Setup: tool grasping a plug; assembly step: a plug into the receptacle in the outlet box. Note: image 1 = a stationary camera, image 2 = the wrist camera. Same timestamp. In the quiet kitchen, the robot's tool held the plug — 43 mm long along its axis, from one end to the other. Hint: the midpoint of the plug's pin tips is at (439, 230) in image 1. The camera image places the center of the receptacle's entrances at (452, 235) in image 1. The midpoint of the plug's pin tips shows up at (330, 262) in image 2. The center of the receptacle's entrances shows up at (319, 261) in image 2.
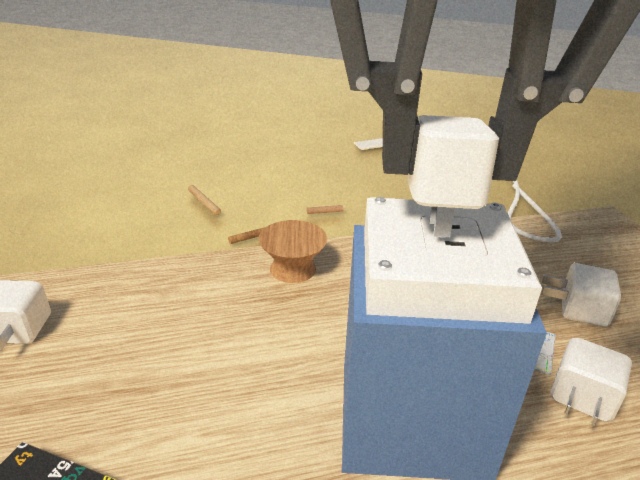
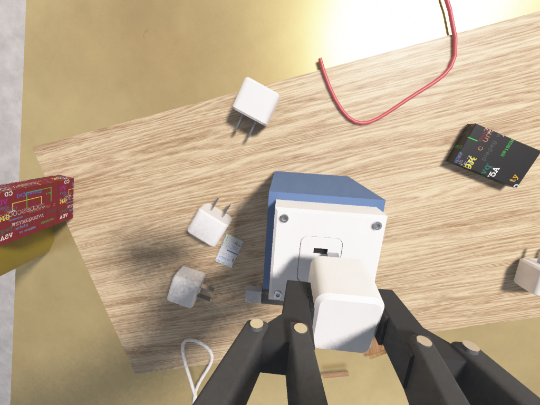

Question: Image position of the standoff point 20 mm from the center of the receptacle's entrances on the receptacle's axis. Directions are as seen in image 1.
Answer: (461, 191)
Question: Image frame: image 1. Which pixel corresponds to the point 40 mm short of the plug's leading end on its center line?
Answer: (453, 131)
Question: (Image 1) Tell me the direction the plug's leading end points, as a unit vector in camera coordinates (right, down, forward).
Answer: [-0.05, 0.91, 0.41]
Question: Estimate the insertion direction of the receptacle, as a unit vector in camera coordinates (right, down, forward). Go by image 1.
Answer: [-0.03, 0.83, 0.56]
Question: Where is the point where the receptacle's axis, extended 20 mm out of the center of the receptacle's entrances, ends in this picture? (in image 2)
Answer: (324, 280)
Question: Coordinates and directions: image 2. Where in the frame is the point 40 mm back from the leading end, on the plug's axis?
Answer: (344, 322)
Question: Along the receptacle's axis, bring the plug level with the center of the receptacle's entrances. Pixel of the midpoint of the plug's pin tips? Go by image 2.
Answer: (329, 260)
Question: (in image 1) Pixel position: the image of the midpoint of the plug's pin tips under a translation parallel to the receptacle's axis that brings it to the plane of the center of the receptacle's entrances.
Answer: (438, 235)
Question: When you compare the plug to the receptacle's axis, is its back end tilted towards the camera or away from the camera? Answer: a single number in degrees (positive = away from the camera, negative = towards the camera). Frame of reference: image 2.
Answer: 8
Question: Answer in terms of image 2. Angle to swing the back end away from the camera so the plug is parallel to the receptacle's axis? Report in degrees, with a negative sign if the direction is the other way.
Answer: -8
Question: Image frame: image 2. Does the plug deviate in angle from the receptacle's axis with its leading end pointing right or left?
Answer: right
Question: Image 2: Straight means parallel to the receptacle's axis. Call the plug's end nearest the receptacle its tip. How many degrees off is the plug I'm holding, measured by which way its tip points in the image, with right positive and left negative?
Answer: 4°
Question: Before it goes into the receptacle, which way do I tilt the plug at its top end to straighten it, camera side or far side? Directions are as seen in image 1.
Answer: Camera side
